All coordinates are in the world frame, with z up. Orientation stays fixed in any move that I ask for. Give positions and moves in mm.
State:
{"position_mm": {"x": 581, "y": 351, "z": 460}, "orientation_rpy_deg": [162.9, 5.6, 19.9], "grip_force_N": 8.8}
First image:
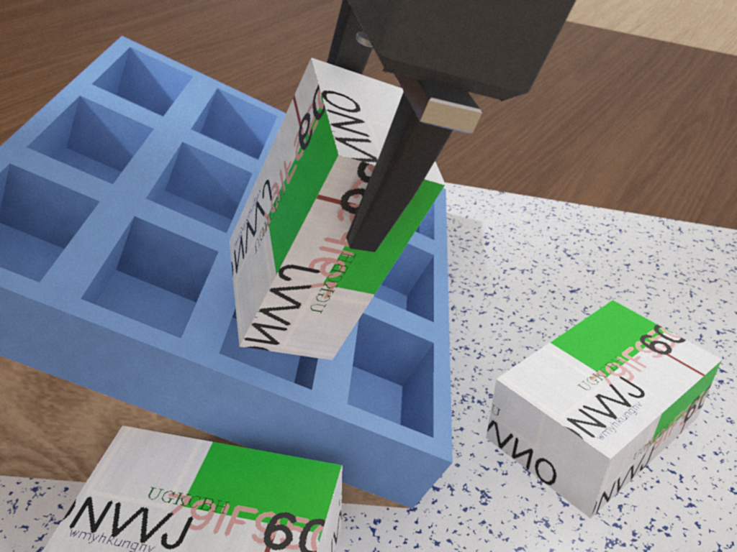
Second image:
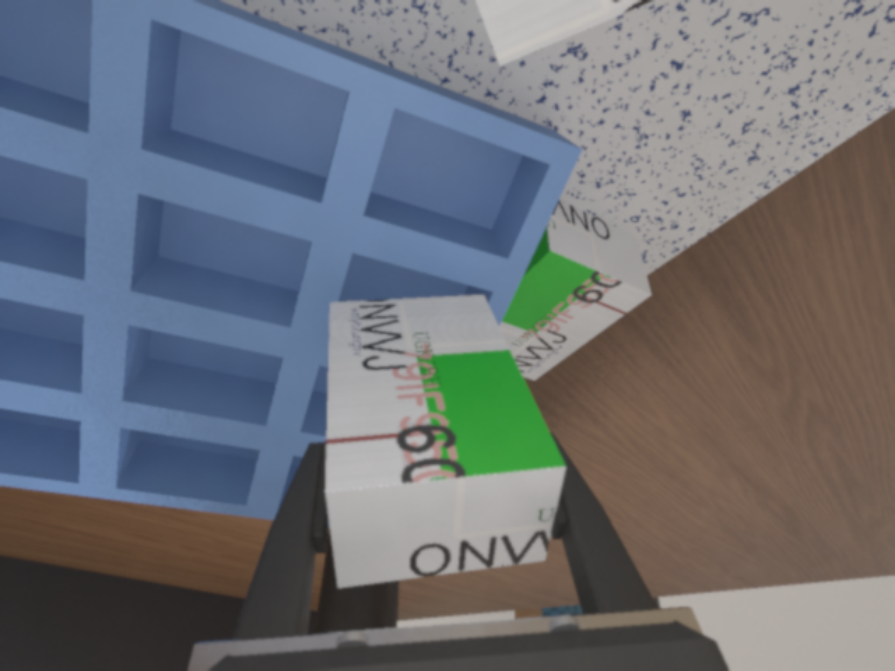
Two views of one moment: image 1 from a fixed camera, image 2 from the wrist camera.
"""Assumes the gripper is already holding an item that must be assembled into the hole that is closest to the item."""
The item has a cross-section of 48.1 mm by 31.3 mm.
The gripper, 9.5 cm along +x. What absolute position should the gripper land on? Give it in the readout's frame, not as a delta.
{"x": 676, "y": 351, "z": 460}
